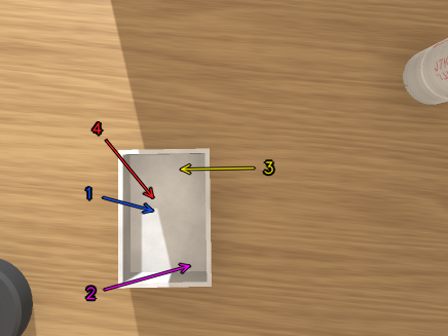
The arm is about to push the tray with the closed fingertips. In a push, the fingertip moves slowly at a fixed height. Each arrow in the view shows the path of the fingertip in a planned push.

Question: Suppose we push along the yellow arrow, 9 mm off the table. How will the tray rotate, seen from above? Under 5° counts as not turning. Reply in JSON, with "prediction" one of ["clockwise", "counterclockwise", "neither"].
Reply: {"prediction": "counterclockwise"}

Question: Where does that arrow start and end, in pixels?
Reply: From (254, 168) to (181, 169)
